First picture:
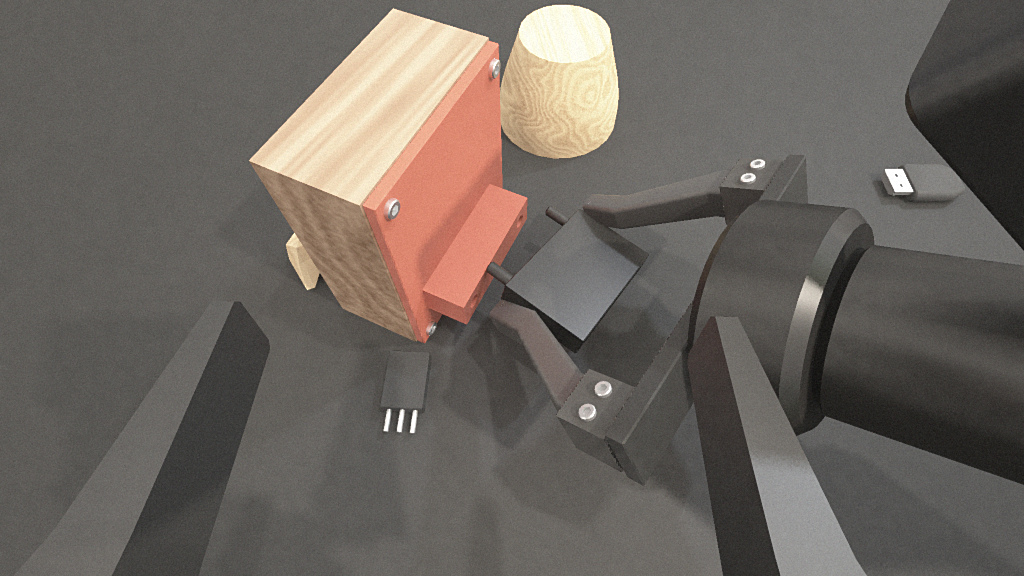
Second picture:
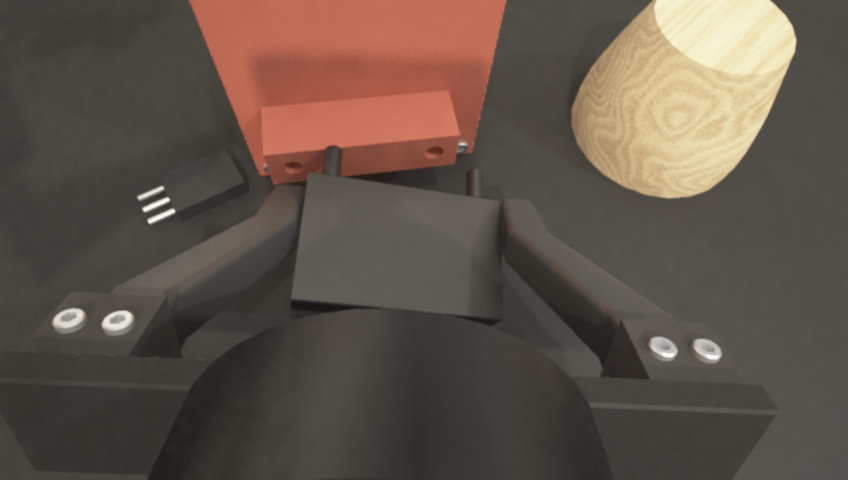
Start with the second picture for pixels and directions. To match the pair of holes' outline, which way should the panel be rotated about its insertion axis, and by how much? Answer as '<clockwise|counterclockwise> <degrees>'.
counterclockwise 11
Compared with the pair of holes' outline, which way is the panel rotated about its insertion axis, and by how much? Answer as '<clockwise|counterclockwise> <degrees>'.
clockwise 11
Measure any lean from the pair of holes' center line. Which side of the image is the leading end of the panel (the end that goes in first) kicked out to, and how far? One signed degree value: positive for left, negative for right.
-12°
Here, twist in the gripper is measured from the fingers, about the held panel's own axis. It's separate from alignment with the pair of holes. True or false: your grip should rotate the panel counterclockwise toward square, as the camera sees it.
True
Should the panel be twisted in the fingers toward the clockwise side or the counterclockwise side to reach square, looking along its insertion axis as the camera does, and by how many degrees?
the counterclockwise side, 11 degrees
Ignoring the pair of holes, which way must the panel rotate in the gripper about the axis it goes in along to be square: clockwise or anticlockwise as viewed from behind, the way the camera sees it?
anticlockwise
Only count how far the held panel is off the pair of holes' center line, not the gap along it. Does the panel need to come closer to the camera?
No.
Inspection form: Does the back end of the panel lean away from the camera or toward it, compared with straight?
The back end leans 5° away from the camera.
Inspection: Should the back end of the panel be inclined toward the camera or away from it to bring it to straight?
The back end should be inclined 5° toward the camera.
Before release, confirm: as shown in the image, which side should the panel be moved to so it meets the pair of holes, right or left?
Left
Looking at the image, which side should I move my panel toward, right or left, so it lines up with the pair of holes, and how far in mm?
Left, 11.9 mm
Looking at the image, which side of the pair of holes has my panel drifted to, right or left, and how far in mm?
Right, 11.9 mm
